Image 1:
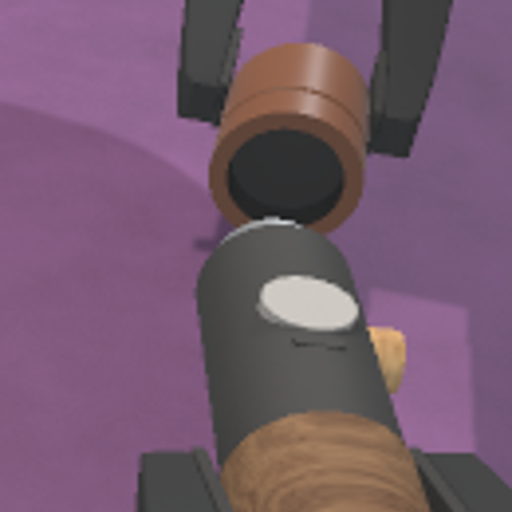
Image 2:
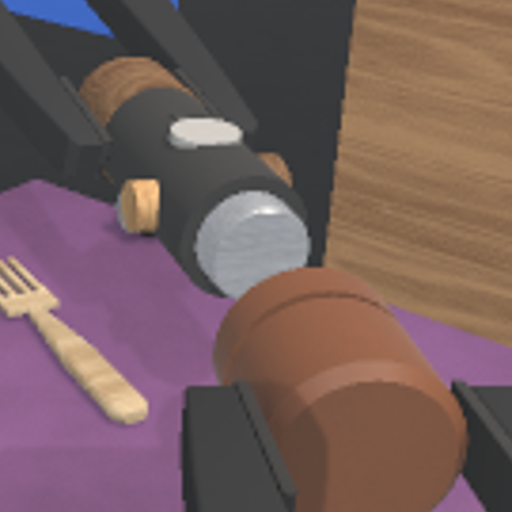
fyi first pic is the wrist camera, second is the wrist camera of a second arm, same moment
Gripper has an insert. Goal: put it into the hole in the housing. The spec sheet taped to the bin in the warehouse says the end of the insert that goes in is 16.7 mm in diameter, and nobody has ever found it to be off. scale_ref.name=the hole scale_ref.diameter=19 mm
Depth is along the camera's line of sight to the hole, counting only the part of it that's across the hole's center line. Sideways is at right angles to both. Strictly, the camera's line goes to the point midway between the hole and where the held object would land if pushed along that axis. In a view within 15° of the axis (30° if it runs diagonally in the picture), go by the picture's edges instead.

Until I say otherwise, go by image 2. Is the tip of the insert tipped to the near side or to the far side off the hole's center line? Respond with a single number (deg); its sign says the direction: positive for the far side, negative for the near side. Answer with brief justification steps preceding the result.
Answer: Tip at (261, 257)
50 mm back along its center line: (154, 141)
If it were straight, that would be at (202, 154)
The difference has a component of 37.1 px to the near side
At about 4.86 px/mm, that's 37.1 / 4.86 = 7.6 mm
Its rear end leans asin(7.6 / 50) = 9° that way, so its tip points to the far side
Answer: +9
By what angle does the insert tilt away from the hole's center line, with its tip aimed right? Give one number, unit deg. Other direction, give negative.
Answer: +8
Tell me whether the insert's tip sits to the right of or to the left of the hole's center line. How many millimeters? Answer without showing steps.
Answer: right, 1.4 mm
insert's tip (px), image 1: (267, 265)
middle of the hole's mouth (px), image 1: (284, 179)
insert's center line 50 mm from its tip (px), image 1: (317, 490)
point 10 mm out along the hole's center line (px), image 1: (279, 211)
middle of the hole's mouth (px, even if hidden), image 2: (303, 350)
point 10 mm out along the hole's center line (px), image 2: (285, 318)
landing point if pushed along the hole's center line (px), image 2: (309, 339)
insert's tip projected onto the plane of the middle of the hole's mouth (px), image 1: (283, 170)
